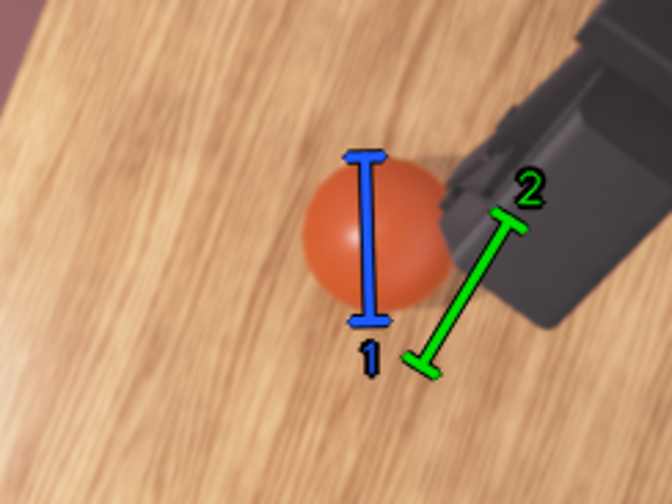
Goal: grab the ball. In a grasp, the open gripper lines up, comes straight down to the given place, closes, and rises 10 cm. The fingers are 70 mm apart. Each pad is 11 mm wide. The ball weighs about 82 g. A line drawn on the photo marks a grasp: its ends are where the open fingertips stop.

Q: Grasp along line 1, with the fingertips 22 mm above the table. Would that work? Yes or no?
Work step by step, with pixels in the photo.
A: Open fingertips: (365, 156) and (369, 321)
Way in: clear.
The fingers overlap it by 42 mm from their tips.
Width at the pads: 64 mm
Once gripped, the pads press on it head-on.
Weight: about 82 g
Center of mass: (379, 235), 3 mm horizontally from the middle of where it's gripped
The pads can hold that.
Answer: Yes
